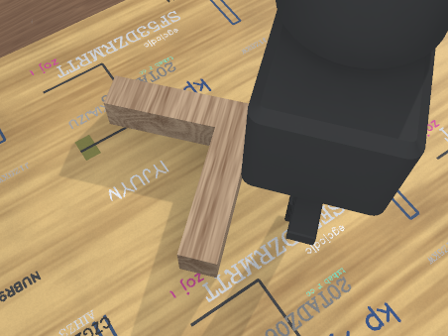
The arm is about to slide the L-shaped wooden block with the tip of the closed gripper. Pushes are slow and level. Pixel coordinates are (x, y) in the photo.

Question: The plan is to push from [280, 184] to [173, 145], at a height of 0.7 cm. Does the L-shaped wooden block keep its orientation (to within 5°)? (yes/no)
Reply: yes
